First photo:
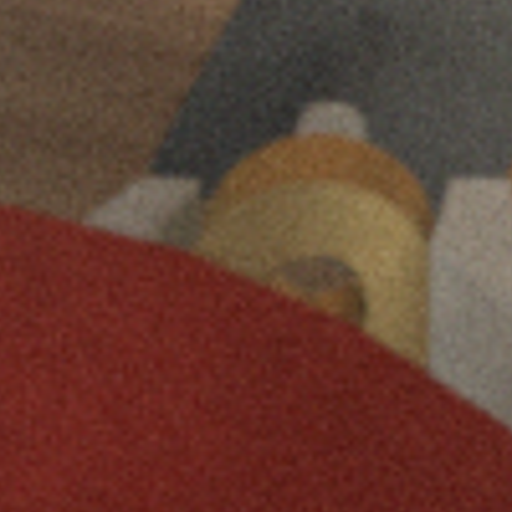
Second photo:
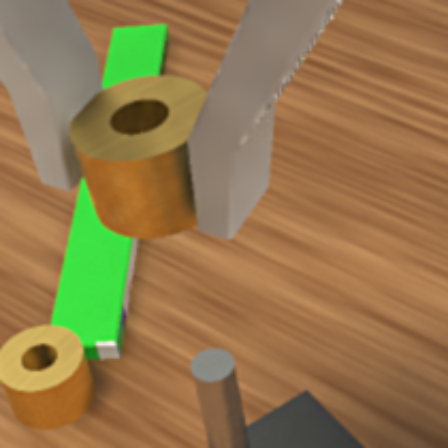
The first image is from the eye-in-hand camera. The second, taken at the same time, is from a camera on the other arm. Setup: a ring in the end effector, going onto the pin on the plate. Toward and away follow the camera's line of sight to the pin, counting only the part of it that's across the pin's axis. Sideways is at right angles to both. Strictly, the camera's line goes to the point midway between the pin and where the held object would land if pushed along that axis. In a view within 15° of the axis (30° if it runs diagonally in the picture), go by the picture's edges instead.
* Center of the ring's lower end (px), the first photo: (319, 246)
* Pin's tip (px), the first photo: (331, 134)
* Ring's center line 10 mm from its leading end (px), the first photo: (314, 288)
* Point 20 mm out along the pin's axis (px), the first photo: (309, 189)
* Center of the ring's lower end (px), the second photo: (162, 195)
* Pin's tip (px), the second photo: (212, 364)
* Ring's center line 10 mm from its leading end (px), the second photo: (146, 139)
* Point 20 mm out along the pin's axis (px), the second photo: (194, 278)
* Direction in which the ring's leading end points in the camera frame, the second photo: [0.16, 0.71, 0.69]
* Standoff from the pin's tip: 36.1 mm
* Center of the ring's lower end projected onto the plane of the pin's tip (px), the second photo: (198, 360)
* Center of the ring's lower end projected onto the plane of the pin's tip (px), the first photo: (356, 134)
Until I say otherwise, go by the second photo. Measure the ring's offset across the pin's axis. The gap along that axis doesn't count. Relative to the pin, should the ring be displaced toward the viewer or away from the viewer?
Toward the viewer
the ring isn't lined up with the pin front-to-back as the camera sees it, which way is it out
back, away from the camera
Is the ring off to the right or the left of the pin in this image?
The left
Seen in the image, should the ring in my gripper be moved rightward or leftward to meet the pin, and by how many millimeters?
Rightward, 2.1 mm
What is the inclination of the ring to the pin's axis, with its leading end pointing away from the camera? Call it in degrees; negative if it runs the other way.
-2.5
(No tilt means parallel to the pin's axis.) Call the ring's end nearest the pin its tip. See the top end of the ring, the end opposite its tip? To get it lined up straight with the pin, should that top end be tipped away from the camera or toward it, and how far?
Toward the camera, 2.5 degrees.
